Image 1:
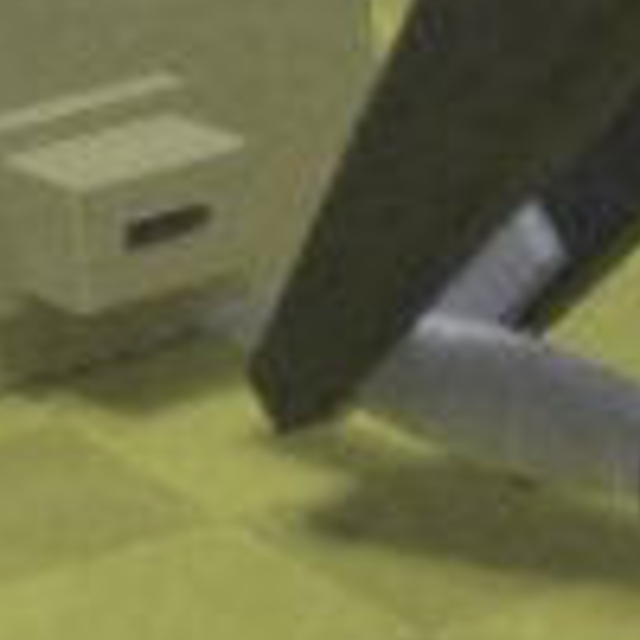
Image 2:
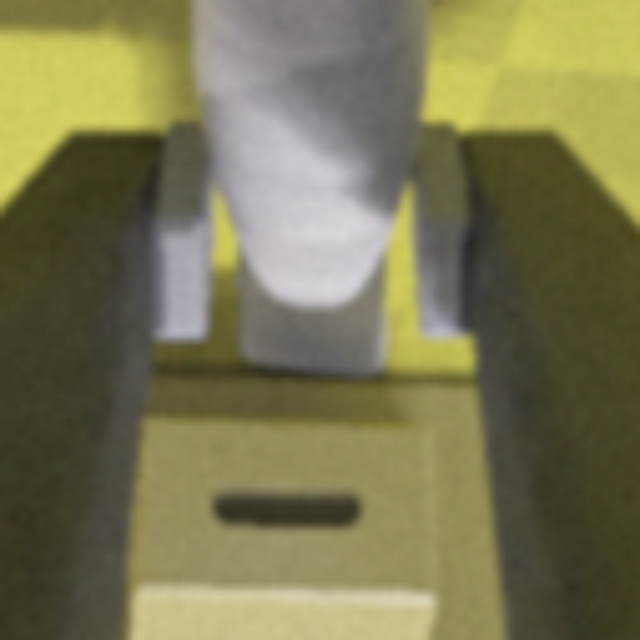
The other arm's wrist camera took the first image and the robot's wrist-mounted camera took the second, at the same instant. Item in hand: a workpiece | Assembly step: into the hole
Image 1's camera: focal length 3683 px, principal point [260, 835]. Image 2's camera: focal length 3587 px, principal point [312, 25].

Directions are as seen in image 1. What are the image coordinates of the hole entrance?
[168, 228]
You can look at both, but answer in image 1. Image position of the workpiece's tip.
[232, 312]
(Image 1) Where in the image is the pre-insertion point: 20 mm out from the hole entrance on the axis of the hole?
[323, 285]
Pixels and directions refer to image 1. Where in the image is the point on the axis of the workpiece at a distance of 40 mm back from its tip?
[614, 436]
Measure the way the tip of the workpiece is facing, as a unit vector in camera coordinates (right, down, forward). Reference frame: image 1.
[-0.59, -0.30, 0.75]
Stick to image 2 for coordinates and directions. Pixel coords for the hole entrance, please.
[286, 506]
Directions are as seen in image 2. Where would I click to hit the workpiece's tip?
[312, 354]
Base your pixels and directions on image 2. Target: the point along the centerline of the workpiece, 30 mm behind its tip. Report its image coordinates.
[312, 37]
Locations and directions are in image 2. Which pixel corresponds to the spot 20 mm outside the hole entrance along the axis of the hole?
[316, 331]
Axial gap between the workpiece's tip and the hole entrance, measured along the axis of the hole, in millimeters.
9 mm
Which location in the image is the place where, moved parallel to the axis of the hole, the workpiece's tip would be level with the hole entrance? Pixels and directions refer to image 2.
[299, 428]
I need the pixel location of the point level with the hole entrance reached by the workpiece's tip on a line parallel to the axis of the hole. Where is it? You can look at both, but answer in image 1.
[167, 286]
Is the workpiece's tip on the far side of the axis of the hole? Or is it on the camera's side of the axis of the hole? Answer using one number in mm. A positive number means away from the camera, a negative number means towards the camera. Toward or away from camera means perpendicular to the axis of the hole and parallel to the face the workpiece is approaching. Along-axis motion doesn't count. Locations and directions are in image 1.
2
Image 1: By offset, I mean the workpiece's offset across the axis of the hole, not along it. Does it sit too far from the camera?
Yes.
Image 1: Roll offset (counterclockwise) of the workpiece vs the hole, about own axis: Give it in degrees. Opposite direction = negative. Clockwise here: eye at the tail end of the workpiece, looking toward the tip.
-8
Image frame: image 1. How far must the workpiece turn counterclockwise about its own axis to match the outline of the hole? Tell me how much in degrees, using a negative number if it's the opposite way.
8
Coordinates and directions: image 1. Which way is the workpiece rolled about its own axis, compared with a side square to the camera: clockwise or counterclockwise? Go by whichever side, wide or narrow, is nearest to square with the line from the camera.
counterclockwise
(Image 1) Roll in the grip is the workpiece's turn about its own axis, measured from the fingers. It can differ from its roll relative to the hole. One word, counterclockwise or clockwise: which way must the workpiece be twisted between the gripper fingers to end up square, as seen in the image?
counterclockwise
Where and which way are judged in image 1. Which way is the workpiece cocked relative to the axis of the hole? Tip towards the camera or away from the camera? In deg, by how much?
towards, 3°
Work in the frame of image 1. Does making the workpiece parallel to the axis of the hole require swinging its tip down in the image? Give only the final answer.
no
